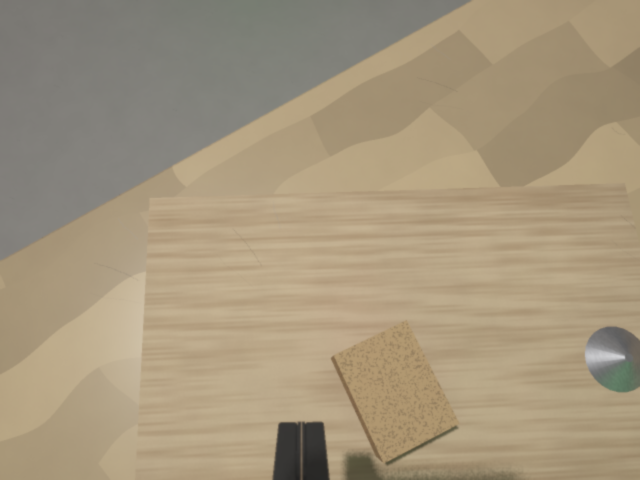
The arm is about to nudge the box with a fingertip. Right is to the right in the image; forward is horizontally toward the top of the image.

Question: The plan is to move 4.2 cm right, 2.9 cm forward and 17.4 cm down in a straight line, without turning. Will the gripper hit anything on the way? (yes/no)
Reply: yes
